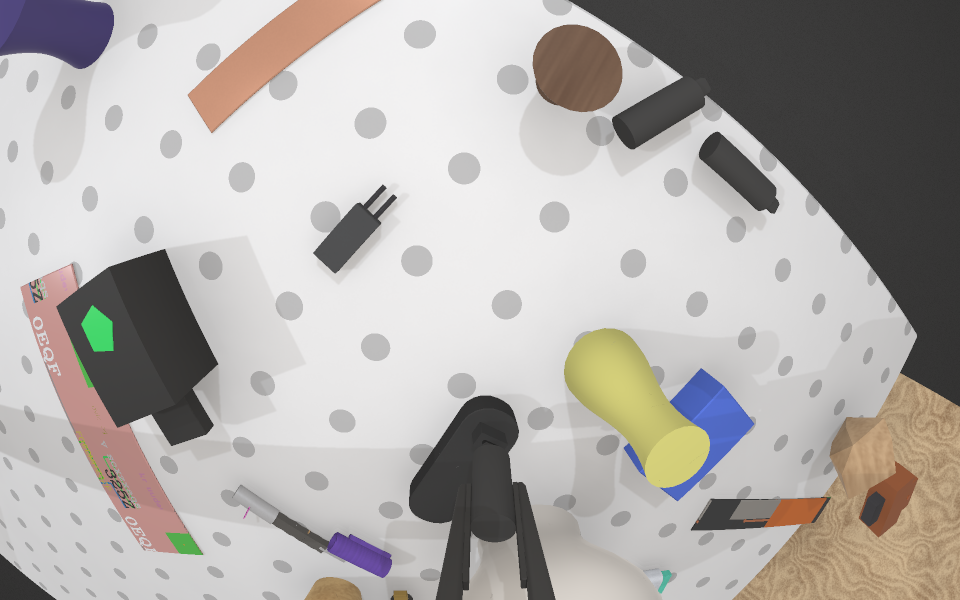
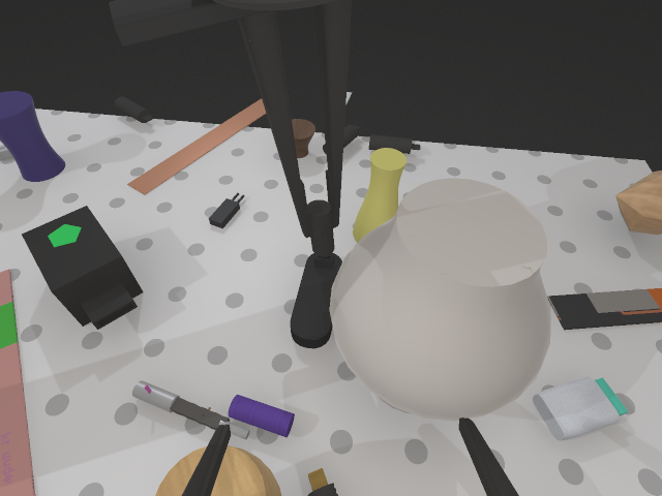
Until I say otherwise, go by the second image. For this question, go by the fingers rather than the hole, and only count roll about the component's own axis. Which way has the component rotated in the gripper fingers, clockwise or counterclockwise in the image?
Clockwise
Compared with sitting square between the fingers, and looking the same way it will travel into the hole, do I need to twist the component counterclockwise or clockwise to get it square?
counterclockwise
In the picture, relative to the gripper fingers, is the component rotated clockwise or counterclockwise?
It's rotated clockwise.
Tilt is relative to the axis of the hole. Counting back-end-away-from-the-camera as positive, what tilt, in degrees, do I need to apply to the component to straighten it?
2.2 degrees
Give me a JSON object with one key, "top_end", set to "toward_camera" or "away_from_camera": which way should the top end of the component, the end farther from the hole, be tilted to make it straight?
{"top_end": "away_from_camera"}
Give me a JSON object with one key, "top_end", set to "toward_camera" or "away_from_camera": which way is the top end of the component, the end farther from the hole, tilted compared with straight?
{"top_end": "toward_camera"}
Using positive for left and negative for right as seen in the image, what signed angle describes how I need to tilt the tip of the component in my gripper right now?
4.9°
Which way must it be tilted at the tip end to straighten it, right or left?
left
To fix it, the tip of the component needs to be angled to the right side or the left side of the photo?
It needs to be angled to the left side.
